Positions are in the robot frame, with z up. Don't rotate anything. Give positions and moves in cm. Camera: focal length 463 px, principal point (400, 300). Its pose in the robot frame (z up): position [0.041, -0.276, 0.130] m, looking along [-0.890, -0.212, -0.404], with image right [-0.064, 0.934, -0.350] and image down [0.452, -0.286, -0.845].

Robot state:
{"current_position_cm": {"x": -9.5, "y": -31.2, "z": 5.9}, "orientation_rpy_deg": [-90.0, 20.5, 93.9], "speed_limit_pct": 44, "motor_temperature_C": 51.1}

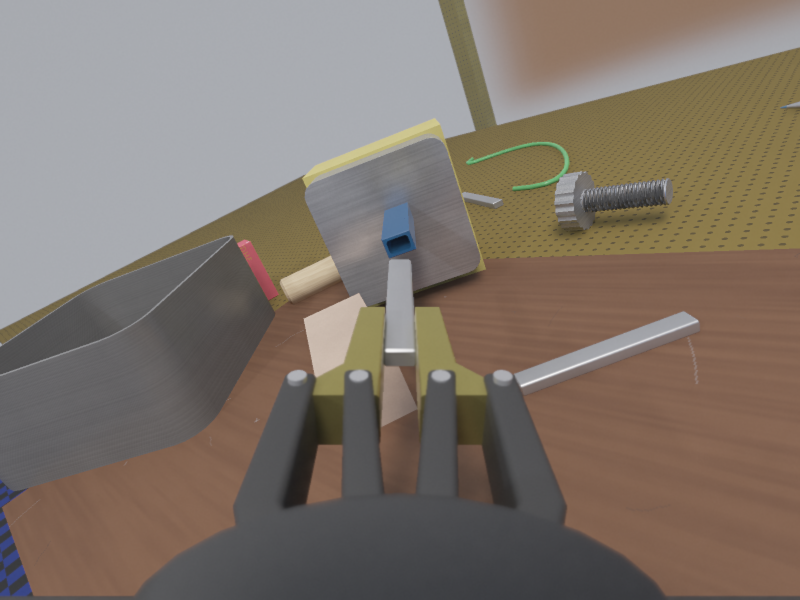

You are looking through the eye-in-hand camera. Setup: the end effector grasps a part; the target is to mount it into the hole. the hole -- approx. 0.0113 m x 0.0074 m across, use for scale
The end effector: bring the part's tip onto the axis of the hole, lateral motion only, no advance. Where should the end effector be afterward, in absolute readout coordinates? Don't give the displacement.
{"x": -9.5, "y": -31.2, "z": 6.1}
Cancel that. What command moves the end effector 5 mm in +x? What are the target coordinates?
{"x": -9.0, "y": -31.2, "z": 5.9}
